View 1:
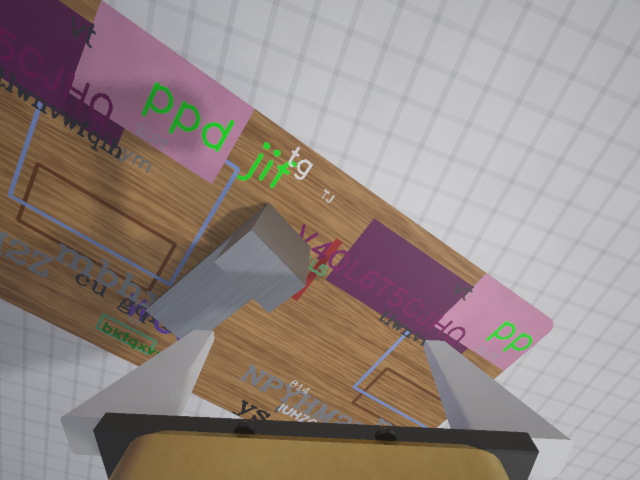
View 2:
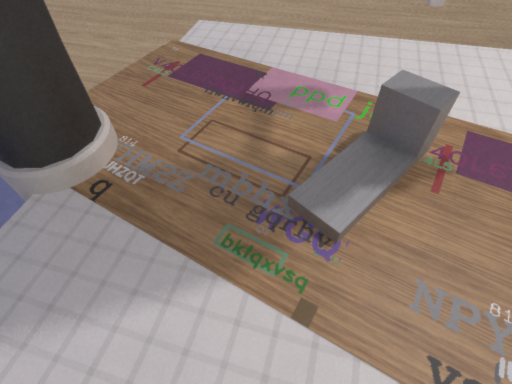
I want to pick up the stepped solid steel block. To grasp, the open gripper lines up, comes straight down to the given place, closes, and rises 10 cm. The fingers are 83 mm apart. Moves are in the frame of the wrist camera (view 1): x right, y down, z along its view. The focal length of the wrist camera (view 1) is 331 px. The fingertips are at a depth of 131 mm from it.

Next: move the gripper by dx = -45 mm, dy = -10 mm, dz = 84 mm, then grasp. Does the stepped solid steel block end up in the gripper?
No

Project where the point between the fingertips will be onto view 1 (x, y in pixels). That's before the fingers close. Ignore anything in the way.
(250, 284)

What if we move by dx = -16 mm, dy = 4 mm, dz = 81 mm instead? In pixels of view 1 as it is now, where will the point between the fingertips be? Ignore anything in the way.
(293, 307)

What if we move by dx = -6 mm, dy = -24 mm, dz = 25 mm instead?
(306, 271)

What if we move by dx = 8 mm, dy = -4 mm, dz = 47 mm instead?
(333, 305)

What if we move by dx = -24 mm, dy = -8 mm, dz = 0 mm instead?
(258, 319)

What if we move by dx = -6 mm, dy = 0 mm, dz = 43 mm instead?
(307, 314)

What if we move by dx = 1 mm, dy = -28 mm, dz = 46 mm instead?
(321, 260)

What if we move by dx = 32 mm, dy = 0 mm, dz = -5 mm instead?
(402, 343)

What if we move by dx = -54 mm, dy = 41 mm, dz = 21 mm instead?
(200, 415)
